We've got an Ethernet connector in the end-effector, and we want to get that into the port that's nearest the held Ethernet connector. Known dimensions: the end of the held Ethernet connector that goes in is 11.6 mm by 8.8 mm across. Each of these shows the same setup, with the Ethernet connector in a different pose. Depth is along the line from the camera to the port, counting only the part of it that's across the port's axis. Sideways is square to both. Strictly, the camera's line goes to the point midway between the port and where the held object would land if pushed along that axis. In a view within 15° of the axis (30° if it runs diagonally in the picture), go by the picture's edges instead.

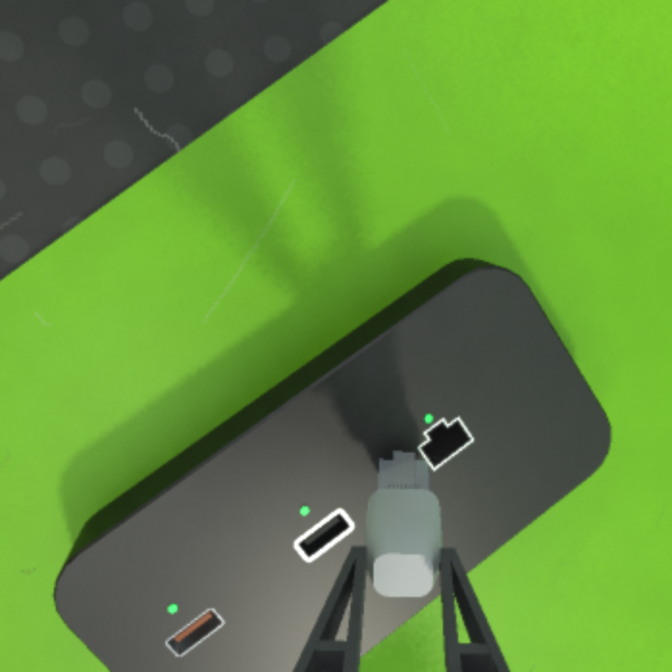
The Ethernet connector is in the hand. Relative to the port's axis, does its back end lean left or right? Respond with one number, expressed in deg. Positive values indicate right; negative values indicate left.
-16.6

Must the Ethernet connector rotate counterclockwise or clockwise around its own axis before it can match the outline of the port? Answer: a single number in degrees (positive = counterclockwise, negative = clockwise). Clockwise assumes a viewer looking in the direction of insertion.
32.6
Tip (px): x=403, y=471
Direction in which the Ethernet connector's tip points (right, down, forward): [0.02, -0.27, 0.96]

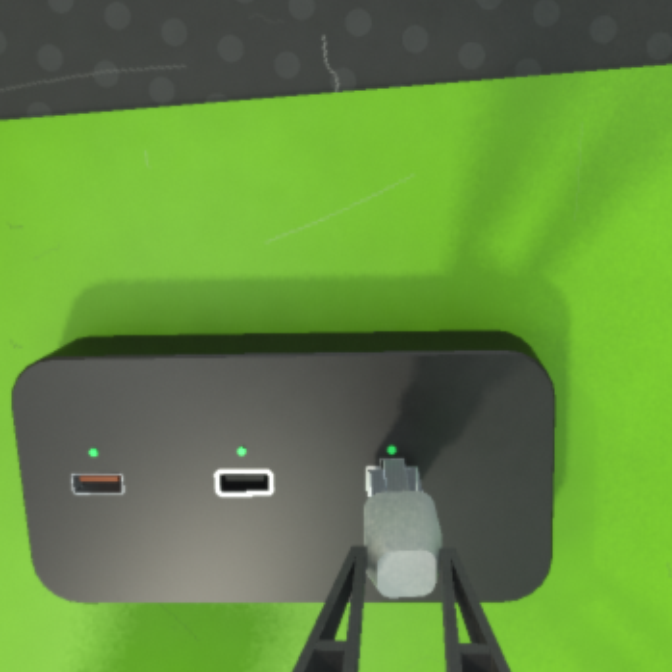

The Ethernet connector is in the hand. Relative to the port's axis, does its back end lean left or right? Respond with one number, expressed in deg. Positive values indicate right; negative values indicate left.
5.8

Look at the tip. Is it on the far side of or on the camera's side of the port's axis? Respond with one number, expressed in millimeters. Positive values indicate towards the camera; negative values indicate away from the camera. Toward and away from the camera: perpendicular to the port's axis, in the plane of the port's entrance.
1.6

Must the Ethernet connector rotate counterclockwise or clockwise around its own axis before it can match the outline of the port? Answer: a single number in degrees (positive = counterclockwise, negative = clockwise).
1.6
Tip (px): x=393, y=480
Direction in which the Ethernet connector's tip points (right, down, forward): [-0.08, -0.18, 0.98]

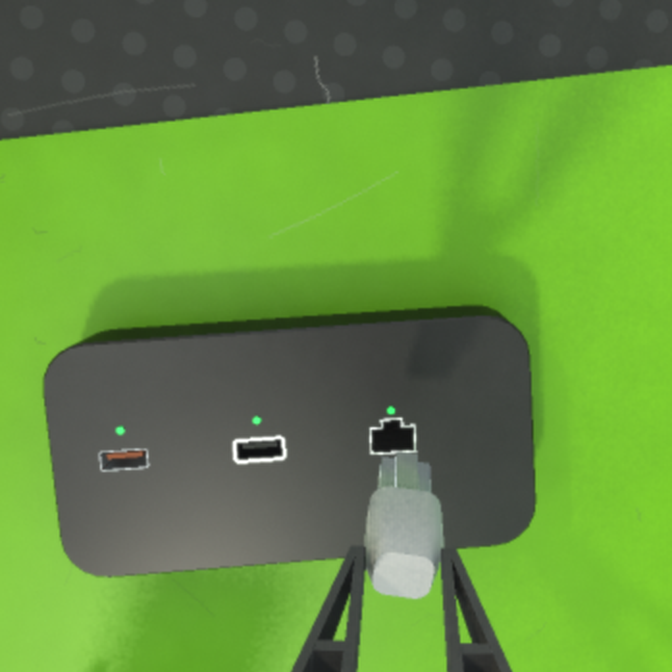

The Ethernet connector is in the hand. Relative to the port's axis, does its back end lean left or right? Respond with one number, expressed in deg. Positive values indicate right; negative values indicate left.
-4.7

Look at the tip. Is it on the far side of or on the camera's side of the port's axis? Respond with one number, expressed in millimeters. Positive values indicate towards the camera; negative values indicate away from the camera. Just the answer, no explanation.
0.9

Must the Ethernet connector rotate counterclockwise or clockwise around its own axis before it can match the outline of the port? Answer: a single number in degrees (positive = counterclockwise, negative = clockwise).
12.0
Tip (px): x=403, y=471
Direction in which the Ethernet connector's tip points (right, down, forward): [0.02, -0.27, 0.96]

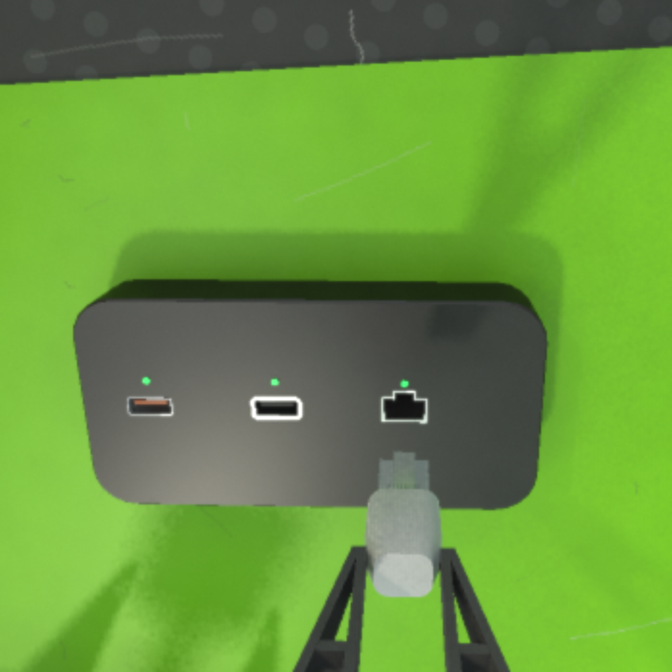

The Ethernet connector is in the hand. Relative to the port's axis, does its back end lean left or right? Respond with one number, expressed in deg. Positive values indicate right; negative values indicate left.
0.0

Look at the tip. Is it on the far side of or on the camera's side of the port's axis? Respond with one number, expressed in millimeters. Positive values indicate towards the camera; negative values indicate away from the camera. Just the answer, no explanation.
0.0

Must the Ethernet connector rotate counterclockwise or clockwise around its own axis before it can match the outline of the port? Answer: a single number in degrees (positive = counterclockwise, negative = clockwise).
0.0
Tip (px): x=403, y=471
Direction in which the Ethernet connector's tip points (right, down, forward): [0.02, -0.27, 0.96]

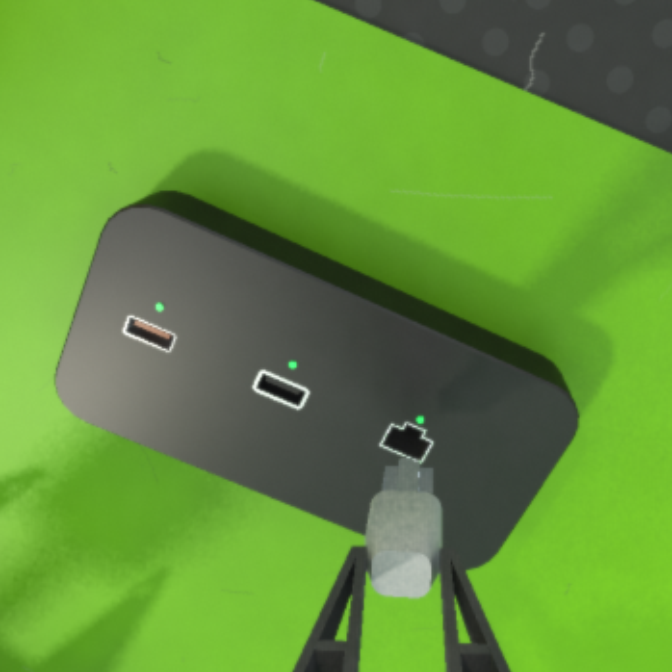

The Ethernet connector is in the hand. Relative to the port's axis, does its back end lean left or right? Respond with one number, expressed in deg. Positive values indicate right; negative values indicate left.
-2.3

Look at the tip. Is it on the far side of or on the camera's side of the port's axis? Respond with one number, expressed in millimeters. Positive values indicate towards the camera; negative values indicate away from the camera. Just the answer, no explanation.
2.3

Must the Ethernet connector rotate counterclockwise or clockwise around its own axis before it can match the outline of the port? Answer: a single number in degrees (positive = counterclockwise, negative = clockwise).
-25.1
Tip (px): x=409, y=478
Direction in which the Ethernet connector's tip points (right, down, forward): [0.08, -0.20, 0.98]

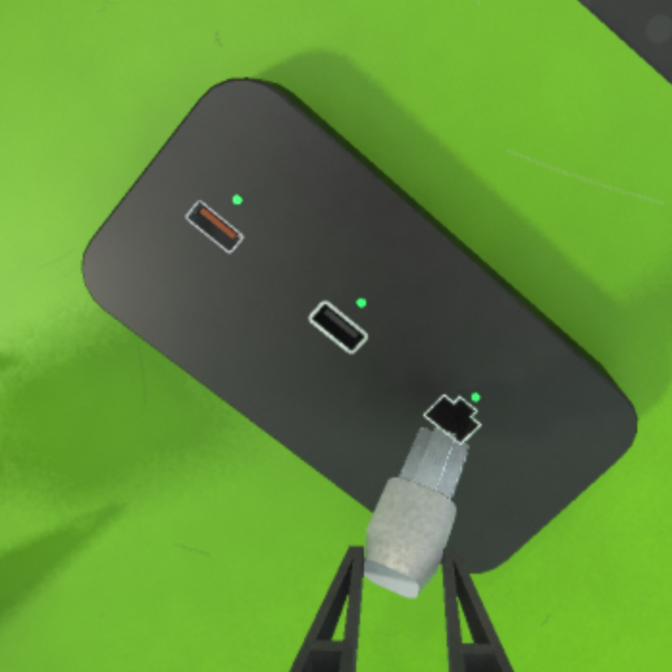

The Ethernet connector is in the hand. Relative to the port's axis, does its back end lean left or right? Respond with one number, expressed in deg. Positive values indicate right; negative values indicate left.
-25.3

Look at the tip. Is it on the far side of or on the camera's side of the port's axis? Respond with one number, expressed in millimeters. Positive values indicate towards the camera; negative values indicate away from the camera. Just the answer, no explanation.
0.8

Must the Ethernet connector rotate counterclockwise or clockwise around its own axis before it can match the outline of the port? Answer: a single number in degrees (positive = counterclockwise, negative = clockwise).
-32.9
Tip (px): x=443, y=443
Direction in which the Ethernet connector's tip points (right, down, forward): [0.37, -0.59, 0.72]

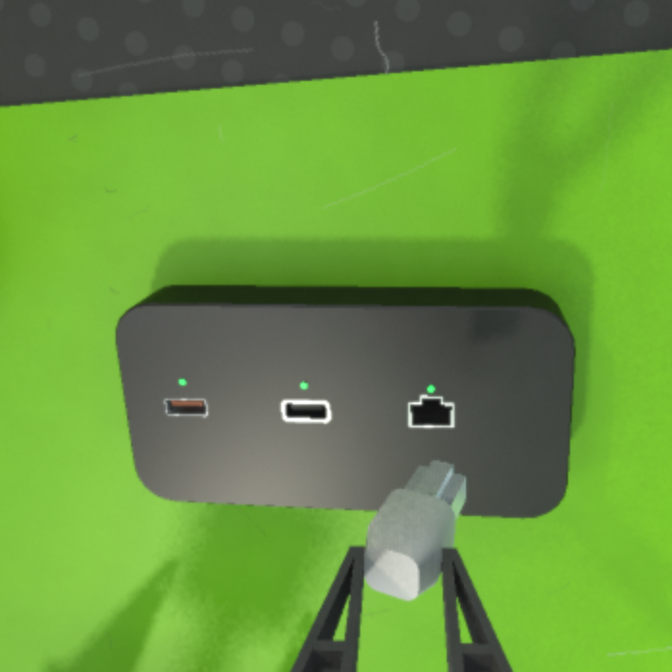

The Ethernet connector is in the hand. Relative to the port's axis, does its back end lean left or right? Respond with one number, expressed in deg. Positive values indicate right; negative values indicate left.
-16.7

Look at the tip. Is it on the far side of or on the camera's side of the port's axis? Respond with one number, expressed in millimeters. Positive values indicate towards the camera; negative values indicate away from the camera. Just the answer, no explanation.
0.2

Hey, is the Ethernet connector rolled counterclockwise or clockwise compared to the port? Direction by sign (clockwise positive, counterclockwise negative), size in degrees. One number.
1.5
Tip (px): x=442, y=482
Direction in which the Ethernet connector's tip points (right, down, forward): [0.38, -0.20, 0.90]

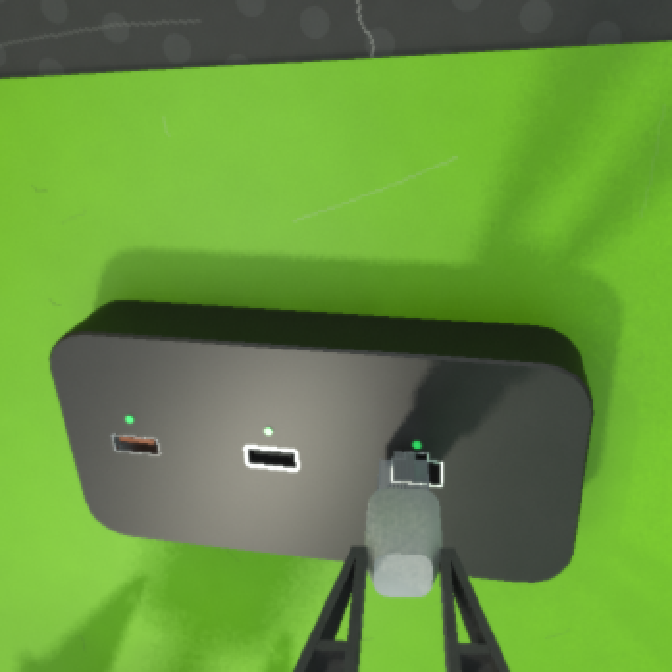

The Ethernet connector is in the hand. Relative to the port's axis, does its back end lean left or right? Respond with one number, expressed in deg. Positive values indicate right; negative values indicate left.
6.0

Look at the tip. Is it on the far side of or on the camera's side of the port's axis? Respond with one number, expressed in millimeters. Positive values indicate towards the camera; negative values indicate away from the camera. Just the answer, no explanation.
1.2

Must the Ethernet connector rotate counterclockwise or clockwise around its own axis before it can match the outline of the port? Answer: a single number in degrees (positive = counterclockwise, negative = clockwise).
0.0
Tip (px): x=403, y=471
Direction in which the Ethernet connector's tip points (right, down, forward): [0.02, -0.27, 0.96]
